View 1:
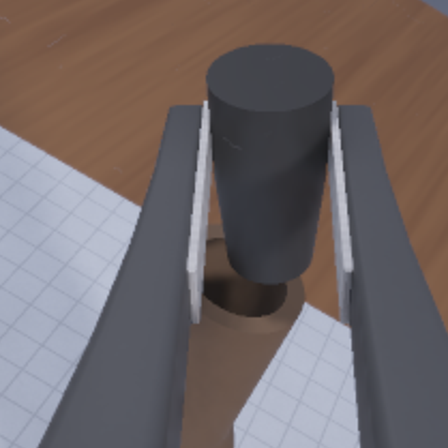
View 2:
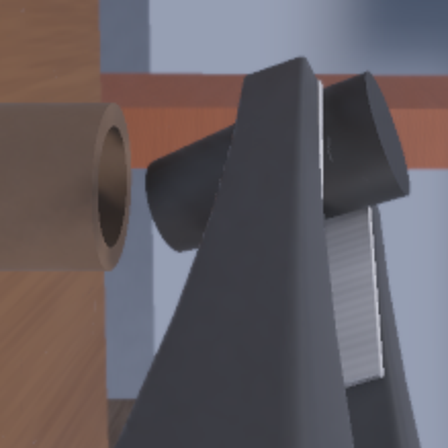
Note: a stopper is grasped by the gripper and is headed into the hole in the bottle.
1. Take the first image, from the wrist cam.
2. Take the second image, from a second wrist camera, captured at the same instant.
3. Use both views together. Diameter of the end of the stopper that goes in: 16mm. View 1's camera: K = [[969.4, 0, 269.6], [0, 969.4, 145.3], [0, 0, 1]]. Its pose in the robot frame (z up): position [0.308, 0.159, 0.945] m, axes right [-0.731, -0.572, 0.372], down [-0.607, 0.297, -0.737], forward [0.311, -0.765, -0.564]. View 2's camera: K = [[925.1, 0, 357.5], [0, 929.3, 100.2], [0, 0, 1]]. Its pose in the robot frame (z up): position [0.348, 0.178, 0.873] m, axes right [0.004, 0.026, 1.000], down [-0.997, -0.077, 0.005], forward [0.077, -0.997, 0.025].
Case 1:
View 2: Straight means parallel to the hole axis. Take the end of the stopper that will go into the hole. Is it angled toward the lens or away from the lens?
Away from the lens
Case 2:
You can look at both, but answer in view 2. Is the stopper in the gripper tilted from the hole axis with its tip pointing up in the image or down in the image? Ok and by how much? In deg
down, 17.5°
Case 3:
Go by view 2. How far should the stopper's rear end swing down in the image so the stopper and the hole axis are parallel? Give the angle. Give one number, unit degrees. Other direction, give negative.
17.5
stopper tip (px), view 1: (270,253)
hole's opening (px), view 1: (238,276)
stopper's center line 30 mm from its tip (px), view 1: (270,86)
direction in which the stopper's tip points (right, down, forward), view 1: [0.00, 0.81, 0.59]
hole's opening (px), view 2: (113,186)
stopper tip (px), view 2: (168,206)
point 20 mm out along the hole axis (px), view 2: (261,186)
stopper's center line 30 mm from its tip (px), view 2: (376,137)
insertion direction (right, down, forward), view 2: [-1.00, -0.01, -0.03]
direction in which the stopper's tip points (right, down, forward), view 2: [-0.93, 0.32, 0.16]
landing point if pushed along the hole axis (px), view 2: (113,205)
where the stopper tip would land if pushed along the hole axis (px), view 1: (252,286)
